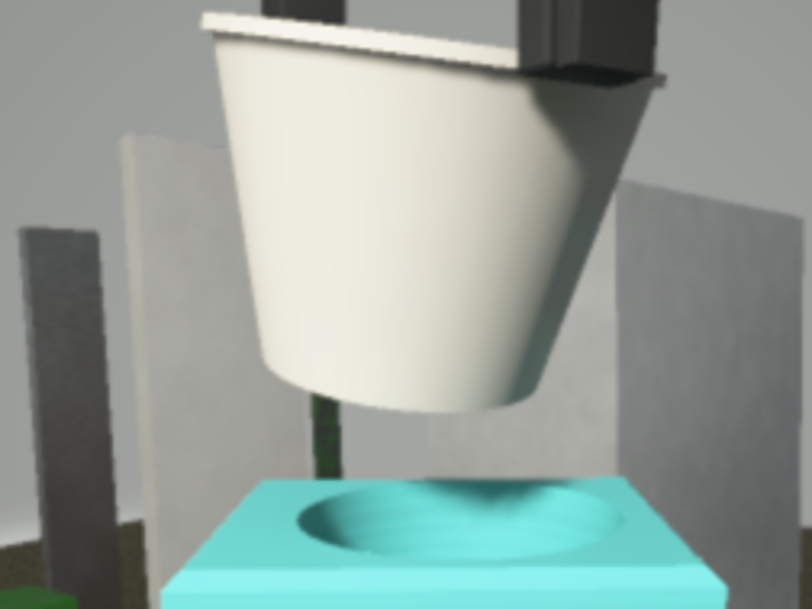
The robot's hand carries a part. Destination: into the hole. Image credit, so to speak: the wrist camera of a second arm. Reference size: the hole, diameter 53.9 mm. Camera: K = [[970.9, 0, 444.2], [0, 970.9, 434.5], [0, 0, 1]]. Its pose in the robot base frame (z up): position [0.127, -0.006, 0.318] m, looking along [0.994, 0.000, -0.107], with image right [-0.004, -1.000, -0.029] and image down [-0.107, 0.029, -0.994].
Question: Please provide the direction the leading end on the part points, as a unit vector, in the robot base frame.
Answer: [0.25, 0.15, -0.96]

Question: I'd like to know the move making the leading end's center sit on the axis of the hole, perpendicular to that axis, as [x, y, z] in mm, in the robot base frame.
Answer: [-8.0, -9.6, -0.6]

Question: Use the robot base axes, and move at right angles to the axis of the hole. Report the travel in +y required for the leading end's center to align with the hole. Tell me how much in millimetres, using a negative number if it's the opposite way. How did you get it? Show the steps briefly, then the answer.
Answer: Move right ≈ 9.5 mm, along [0.01, -1.00, -0.02]
Move away from the camera ≈ -8.1 mm, along [1.00, 0.01, 0.05]
y: 9.5 × -1.0 + -8.1 × 0.01 = -9.6 mm
=> -9.6

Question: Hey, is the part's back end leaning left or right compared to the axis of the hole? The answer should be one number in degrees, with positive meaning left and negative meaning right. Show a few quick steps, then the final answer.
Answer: Leading end at (402, 364)
50 mm back along its center line: (436, 51)
If it were straight, that would be at (397, 57)
The difference has a component of 40.2 px right
At about 6.35 px/mm, that's 40.2 / 6.35 = 6.3 mm
Its back end leans asin(6.3 / 50) = 7° that way, so its leading end points left
=> -7

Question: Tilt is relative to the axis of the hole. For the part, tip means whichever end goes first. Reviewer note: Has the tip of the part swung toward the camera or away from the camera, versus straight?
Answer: The tip has swung 12° away from the camera.

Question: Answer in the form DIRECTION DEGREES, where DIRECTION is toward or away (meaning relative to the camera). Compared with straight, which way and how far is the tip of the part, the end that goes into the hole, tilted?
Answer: away 12

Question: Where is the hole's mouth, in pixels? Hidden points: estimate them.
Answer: (459, 513)

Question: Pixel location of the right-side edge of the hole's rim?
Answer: (620, 511)

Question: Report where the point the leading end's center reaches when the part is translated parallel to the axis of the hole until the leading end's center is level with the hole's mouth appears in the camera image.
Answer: (404, 503)

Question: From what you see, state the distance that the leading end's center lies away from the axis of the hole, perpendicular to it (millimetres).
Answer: 12.5 mm
